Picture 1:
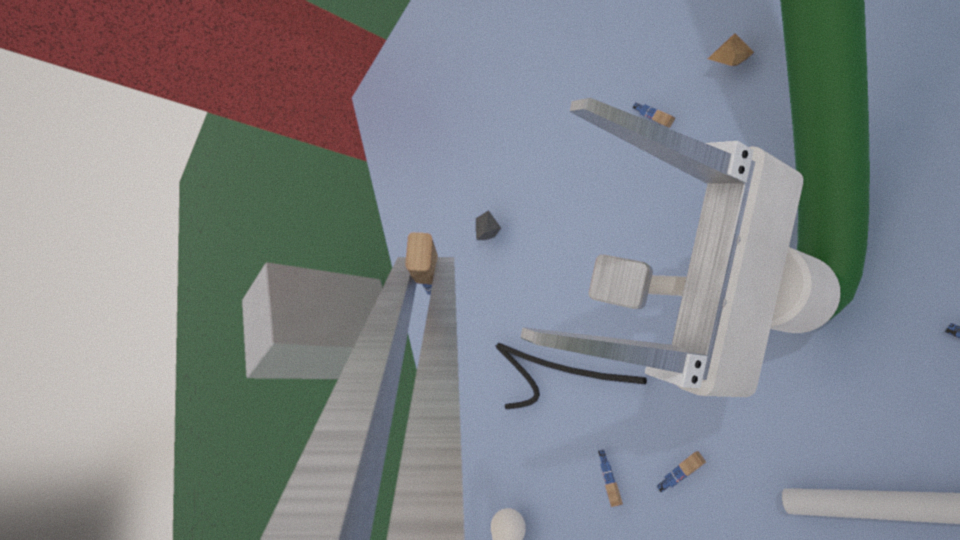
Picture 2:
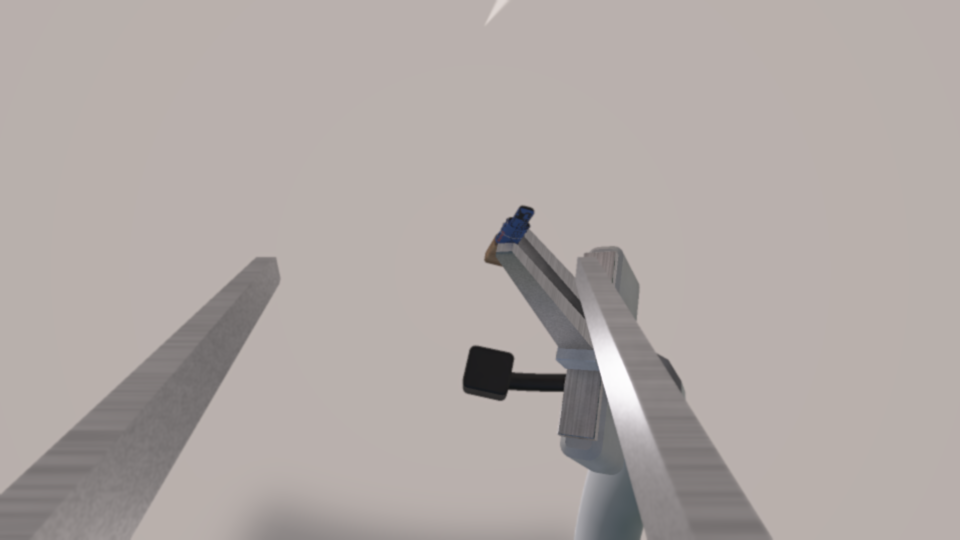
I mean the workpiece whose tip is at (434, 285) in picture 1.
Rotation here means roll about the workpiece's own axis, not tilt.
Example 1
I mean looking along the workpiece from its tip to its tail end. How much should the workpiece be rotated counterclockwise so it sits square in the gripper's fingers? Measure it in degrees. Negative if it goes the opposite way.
-3
